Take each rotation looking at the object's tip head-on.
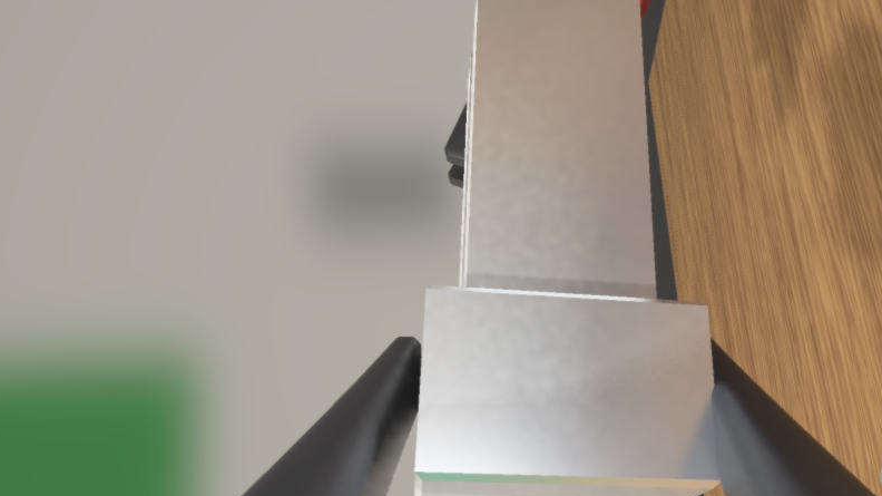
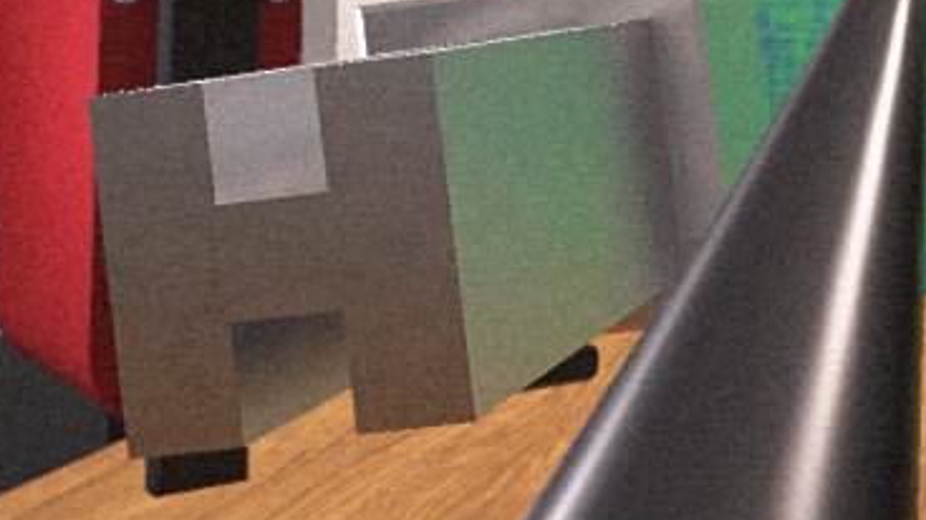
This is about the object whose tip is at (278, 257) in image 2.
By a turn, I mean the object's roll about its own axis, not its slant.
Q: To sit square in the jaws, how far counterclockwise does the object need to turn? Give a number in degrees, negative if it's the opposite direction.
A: -9
